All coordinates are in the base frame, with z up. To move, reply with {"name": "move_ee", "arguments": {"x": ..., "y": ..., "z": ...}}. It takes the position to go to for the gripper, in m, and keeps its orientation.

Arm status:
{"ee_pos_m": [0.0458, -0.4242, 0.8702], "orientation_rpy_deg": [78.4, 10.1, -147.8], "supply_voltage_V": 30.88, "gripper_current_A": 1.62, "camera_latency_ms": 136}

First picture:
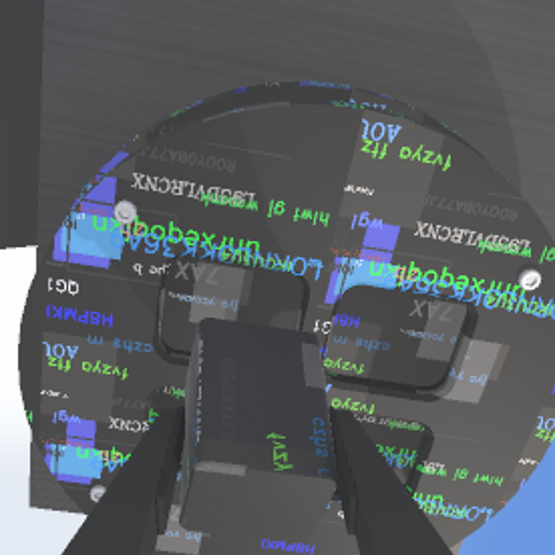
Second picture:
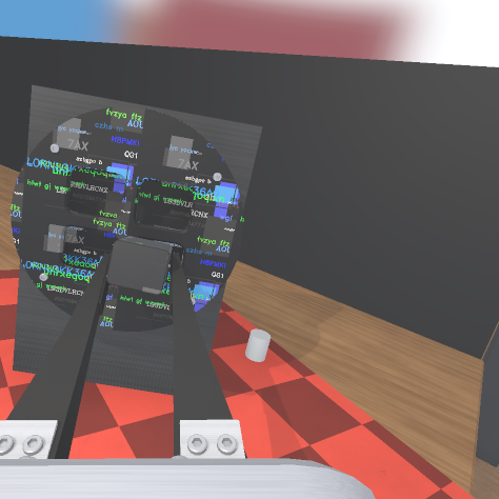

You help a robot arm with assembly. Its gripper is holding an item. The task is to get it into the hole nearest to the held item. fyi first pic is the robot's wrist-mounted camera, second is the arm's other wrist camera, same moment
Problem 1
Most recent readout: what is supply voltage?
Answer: 30.88 V
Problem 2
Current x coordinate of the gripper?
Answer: 0.0458 m
